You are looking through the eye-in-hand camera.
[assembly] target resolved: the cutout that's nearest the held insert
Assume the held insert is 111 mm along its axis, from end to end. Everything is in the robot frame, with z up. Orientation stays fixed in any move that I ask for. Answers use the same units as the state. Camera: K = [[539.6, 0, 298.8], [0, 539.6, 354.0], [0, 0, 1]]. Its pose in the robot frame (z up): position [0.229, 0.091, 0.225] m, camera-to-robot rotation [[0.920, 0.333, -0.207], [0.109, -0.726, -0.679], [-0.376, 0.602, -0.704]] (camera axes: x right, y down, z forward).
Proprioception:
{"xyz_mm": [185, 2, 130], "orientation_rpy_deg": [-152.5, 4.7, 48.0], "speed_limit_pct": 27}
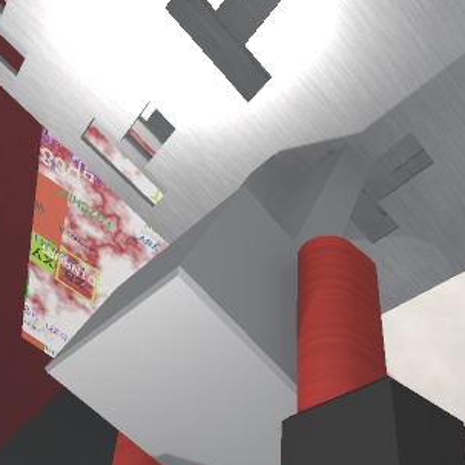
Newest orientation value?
[-152.5, 4.7, 48.0]

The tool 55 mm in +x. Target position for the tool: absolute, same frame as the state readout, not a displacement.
[240, 2, 130]
